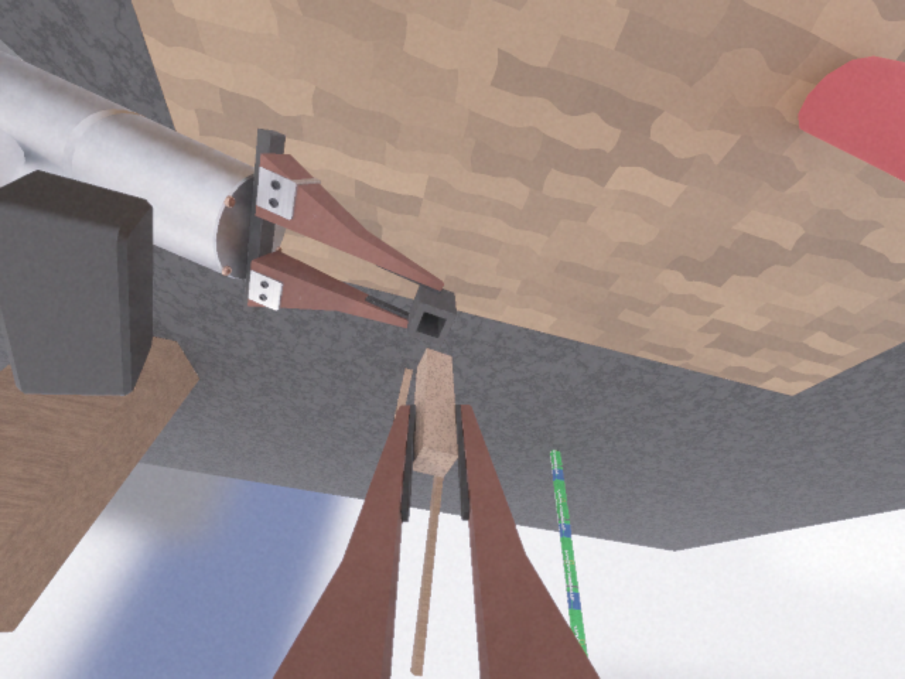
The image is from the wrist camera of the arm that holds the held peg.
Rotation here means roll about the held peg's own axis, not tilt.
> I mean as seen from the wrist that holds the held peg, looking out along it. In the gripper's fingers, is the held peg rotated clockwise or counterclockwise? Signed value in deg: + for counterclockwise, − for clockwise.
-23
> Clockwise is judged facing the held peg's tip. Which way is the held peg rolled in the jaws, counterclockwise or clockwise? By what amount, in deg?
23° counterclockwise
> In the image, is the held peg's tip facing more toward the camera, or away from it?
Away
